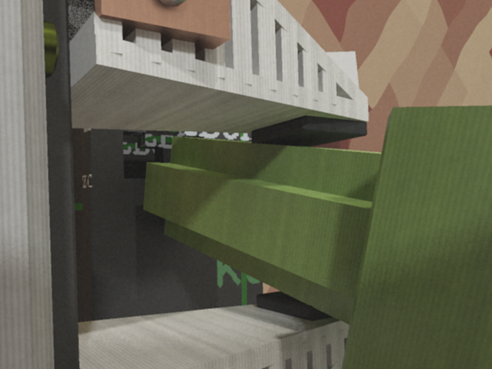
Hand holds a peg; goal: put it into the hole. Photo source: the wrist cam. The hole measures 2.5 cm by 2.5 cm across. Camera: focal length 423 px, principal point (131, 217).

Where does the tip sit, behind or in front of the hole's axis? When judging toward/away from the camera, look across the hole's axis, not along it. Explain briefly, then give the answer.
Tip at (187, 186), hole at (166, 156)
Gap along the axis ≈ 5.5 mm
Pushed straight in, it lands at (176, 187)
Its miss has a component of 5.8 px away from the viewer
Scale that way ≈ 3.21 px/mm
Offset = 5.8 / 3.21 = 1.8 mm
Answer: behind
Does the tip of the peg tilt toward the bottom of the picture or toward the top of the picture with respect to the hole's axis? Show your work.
Tip at (187, 186)
50 mm back along its center line: (366, 234)
If it were straight, that would be at (372, 171)
The difference has a component of 61.6 px toward the bottom of the picture
At about 6.53 px/mm, that's 61.6 / 6.53 = 9.4 mm
Its rear end leans asin(9.4 / 50) = 11° that way, so its tip points toward the top of the picture
Answer: up
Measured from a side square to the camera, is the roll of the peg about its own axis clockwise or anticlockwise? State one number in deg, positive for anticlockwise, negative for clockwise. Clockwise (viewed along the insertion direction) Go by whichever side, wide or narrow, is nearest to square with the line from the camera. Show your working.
Across its tip, its midline runs from (183, 233) to (192, 137)
Square to the camera, that would run from (174, 232) to (200, 139)
So it's rolled about 12° anticlockwise
Answer: 12
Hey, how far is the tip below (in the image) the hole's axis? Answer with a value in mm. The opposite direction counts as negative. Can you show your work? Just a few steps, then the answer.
Tip at (187, 186), hole at (166, 156)
Gap along the axis ≈ 5.5 mm
Pushed straight in, it lands at (176, 187)
Its miss has a component of 32.0 px toward the bottom of the picture
Scale that way ≈ 3.77 px/mm
Offset = 32.0 / 3.77 = 8.5 mm
Answer: 8.5
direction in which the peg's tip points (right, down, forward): [-0.43, -0.21, 0.88]
